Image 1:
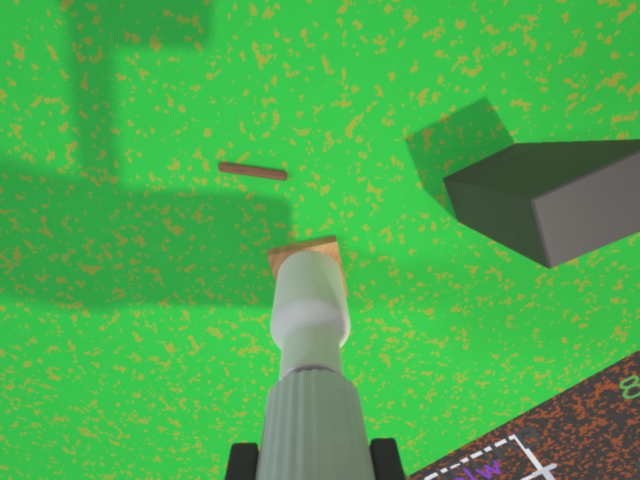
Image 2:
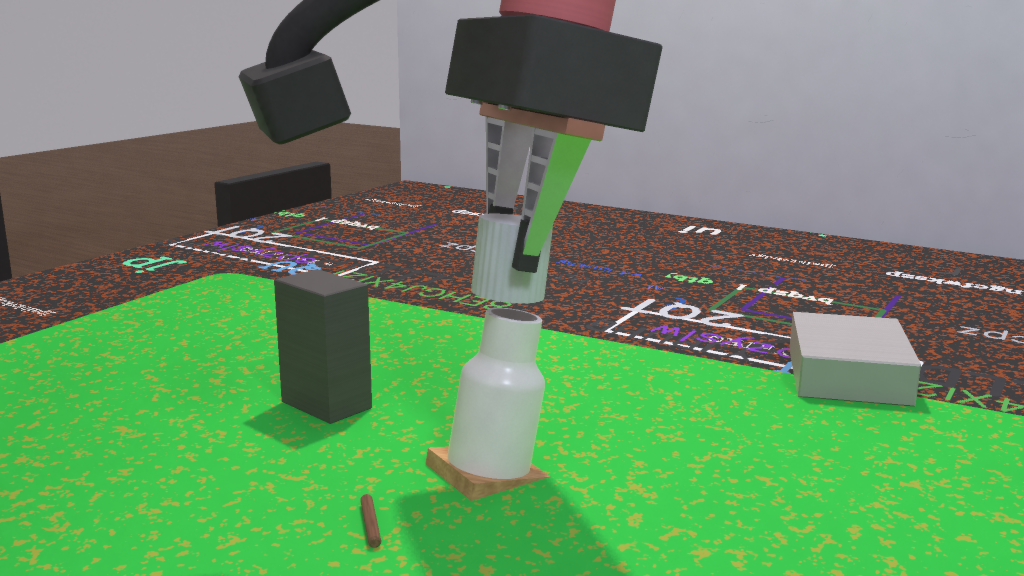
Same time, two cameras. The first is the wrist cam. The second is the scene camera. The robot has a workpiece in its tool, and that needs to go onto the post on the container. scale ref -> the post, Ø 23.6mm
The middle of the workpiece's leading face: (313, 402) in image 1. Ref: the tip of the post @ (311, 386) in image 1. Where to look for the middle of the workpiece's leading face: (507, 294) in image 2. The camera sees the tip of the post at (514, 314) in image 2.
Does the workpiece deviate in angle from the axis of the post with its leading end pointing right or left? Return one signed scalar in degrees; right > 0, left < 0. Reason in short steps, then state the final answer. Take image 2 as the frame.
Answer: Leading end at (507, 294)
30 mm back along its center line: (515, 221)
If it were straight, that would be at (519, 222)
The difference has a component of 4.0 px left
At about 2.49 px/mm, that's 4.0 / 2.49 = 1.6 mm
Its back end leans asin(1.6 / 30) = 3° that way, so its leading end points right
Final answer: 3
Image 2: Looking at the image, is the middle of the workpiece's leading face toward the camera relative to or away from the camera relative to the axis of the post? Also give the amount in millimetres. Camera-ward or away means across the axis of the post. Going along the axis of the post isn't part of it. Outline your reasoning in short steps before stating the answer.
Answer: Image 2: leading end at (507, 294), post at (514, 314)
Image 1: leading end at (313, 402), post at (311, 386)
Let g be the gap along the axis, d the offset away from image 2's camera, and s the offset to the right in image 2
s ≈ -4.1 mm
In image 2 it looks 7.8 mm out along the axis: 0.98 g + 0.21 d = 7.8
In image 1 it looks 0.4 mm across the axis (right is positive): 0.92 d - 0.4 s = 0.4
Solving: g = 8.2 mm, d = -1.3 mm
Final answer: Toward, 1.3 mm
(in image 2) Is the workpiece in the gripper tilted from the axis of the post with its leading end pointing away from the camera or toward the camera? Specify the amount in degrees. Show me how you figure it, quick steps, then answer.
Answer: If it were straight, the workpiece would be seen about 79° from end-on
It's seen about 78° from end-on
Its back end leans 79 - 78 = 1° toward the camera, so its leading end points away from the camera
Final answer: Away, 1°
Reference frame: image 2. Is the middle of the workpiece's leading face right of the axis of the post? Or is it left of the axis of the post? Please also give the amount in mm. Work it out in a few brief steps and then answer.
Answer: Leading end at (507, 294), post at (514, 314)
Gap along the axis ≈ 8.2 mm
Pushed straight on, it lands at (504, 313)
Its miss has a component of 10.1 px left
Scale that way ≈ 2.44 px/mm
Offset = 10.1 / 2.44 = 4.1 mm
Final answer: Left, 4.1 mm
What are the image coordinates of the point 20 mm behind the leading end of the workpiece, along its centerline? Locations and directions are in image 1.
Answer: (315, 476)
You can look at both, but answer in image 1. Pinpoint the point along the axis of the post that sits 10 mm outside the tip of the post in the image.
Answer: (312, 415)
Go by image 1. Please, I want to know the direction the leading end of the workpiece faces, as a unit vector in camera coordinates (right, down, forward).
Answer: [-0.04, -0.43, 0.90]
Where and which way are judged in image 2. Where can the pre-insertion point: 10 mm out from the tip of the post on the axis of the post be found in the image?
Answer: (518, 291)
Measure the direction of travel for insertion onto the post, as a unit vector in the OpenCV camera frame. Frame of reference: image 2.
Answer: [-0.17, 0.97, 0.18]
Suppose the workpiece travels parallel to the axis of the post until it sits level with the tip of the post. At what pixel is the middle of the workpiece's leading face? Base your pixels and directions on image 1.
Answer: (312, 378)
